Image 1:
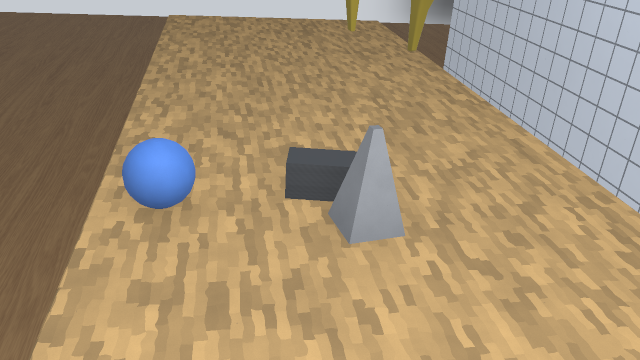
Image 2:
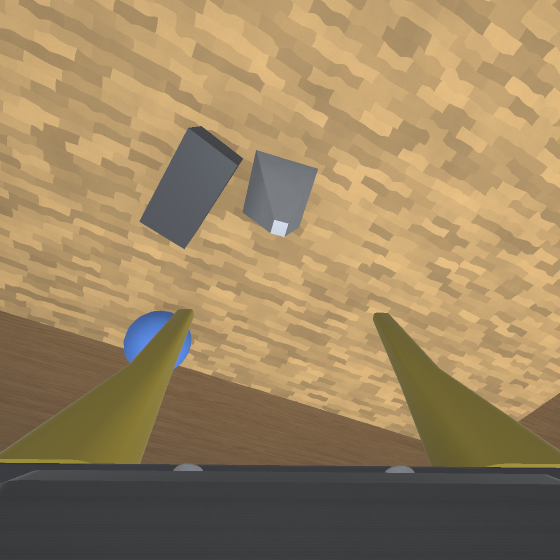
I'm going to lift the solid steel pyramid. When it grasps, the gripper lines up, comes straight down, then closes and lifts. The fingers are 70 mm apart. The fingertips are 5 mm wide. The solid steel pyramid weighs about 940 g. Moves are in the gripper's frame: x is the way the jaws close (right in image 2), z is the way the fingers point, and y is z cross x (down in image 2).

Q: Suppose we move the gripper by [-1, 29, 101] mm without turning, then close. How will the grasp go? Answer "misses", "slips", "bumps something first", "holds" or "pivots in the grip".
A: misses

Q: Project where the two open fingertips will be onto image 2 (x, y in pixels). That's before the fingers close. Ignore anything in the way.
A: [232, 262] and [325, 264]

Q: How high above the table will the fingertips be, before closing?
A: 73 mm
